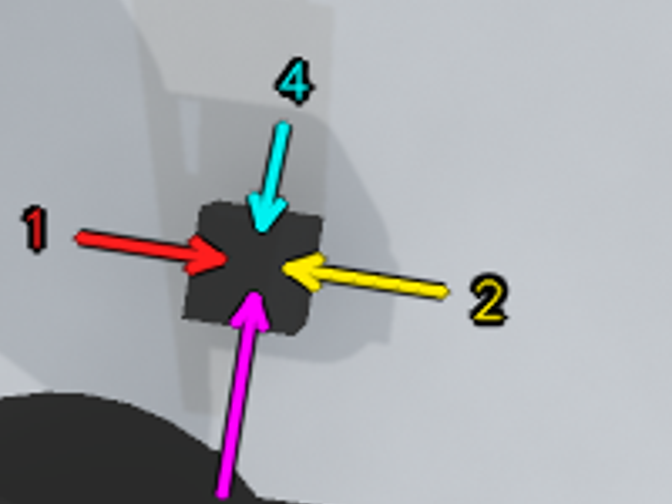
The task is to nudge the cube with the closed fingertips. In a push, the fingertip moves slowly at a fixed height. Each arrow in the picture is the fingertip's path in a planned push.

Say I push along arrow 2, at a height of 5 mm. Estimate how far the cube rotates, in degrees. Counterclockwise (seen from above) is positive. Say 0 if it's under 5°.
0

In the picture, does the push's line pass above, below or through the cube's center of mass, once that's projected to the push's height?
Through it

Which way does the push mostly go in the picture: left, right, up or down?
left

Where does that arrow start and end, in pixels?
From [442, 291] to [290, 268]
